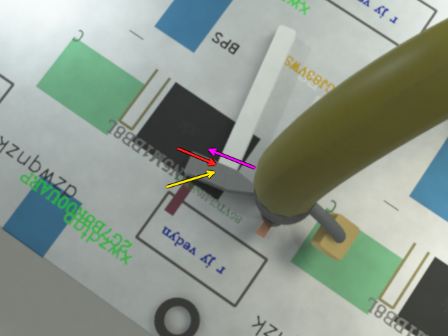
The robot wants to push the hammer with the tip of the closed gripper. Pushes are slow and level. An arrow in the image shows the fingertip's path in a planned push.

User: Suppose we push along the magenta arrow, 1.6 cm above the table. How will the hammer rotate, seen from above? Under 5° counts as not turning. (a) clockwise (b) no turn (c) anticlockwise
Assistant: c
